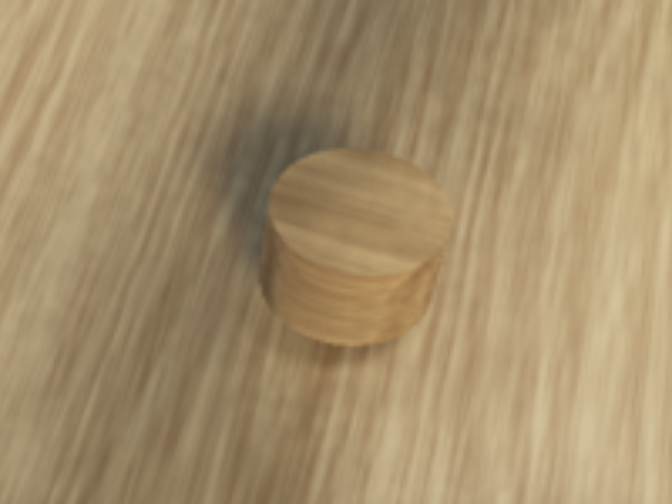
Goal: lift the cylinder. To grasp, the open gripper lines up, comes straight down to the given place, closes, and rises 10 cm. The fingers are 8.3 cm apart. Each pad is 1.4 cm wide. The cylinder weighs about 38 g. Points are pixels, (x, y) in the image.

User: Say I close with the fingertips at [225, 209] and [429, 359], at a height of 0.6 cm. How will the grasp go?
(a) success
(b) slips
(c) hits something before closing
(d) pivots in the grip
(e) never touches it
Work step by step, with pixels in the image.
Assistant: Way in: clear.
The fingers overlap it by 2.3 cm from their tips.
Width at the pads: 5.1 cm
Once gripped, the pads press on it about 10° from head-on.
Weight: about 38 g
Center of mass: [352, 246], 1.0 cm horizontally from the middle of where it's gripped
The pads can hold that.
Answer: a
